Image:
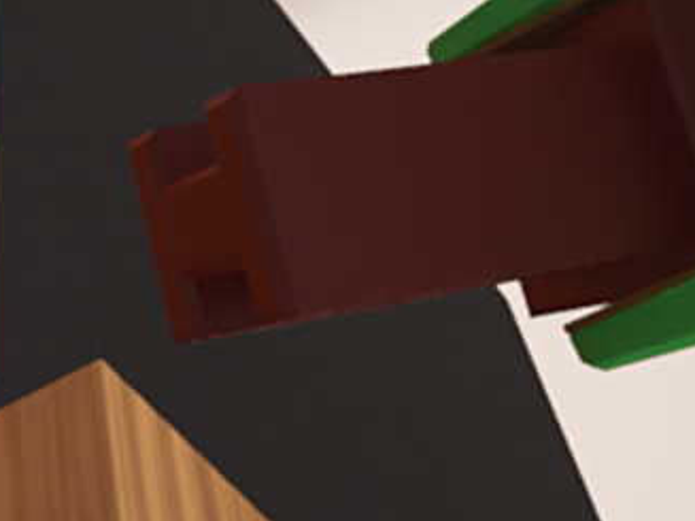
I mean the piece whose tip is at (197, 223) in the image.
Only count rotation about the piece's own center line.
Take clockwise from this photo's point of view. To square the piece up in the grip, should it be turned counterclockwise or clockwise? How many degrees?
18 degrees counterclockwise

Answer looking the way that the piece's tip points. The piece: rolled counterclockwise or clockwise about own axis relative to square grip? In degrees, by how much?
18 degrees counterclockwise
